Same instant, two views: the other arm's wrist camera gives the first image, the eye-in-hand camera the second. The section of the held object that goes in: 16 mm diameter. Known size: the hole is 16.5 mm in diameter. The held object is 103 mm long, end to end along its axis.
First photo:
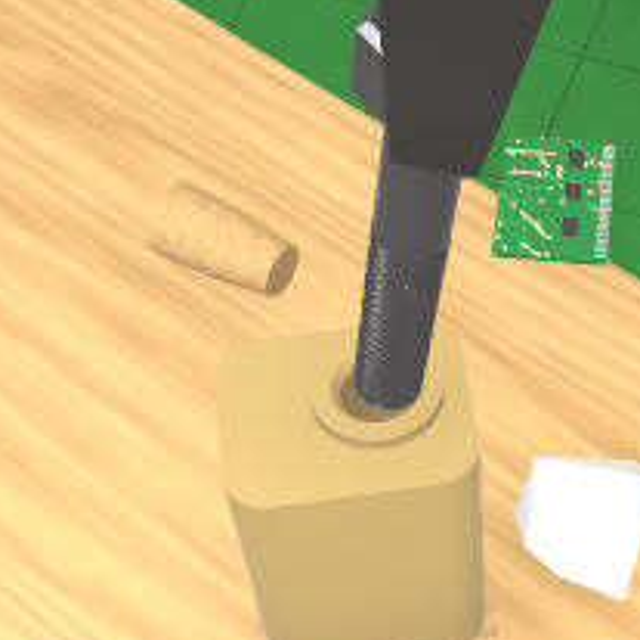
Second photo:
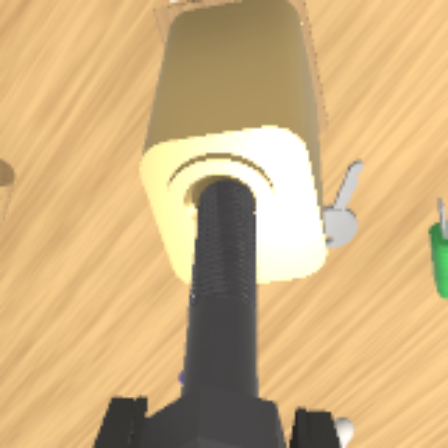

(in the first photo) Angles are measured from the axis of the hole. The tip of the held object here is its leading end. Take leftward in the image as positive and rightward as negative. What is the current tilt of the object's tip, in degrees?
9°
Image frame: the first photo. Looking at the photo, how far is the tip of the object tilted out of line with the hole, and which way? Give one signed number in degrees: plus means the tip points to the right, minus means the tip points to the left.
-9°
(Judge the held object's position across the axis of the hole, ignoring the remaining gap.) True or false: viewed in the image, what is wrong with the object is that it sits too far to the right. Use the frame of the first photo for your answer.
True
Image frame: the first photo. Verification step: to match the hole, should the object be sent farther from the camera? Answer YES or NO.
YES
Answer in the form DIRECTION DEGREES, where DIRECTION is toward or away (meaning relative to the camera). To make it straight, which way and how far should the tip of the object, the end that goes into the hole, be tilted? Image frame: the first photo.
toward 3
